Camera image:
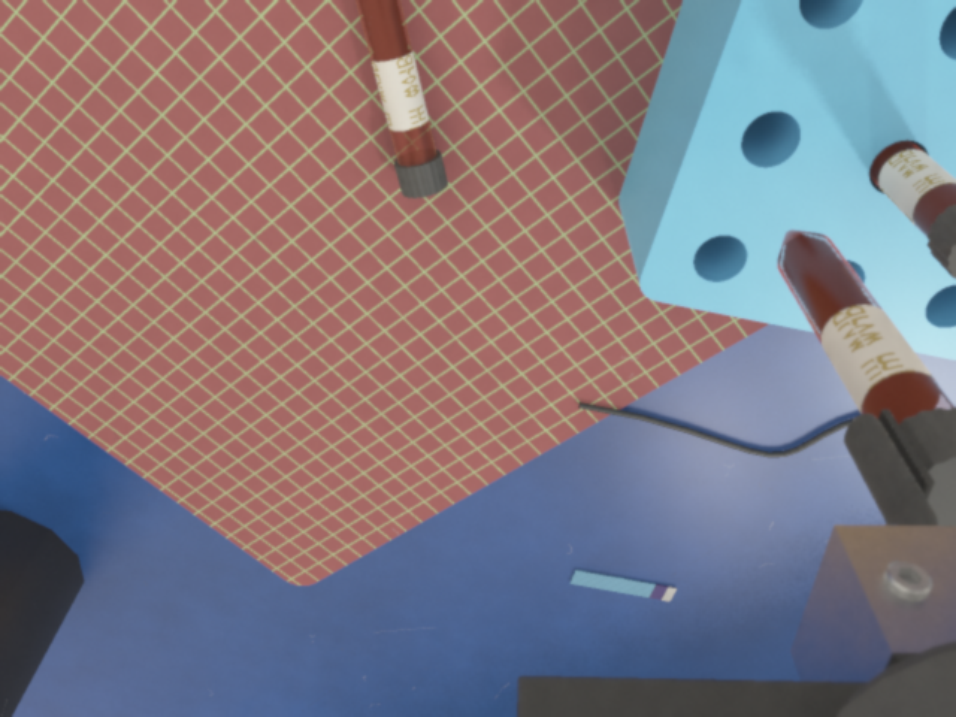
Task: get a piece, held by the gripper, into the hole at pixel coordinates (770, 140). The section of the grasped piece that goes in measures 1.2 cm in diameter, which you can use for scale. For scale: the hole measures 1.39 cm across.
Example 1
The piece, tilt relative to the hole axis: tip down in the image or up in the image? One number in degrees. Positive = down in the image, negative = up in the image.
0
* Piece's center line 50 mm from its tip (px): x=877, y=366
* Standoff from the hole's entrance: 26 mm
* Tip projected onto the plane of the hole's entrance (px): x=761, y=188
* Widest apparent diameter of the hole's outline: 64 px
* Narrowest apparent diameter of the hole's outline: 52 px
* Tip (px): x=791, y=235
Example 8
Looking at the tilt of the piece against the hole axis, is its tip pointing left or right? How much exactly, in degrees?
Left, 1°
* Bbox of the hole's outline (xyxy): [741, 111, 800, 167]
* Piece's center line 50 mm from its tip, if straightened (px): x=874, y=366
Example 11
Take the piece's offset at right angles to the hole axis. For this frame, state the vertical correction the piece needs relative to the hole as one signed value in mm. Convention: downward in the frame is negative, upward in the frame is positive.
+12 mm
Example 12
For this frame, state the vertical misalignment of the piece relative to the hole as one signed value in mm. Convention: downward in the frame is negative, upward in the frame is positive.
-12 mm
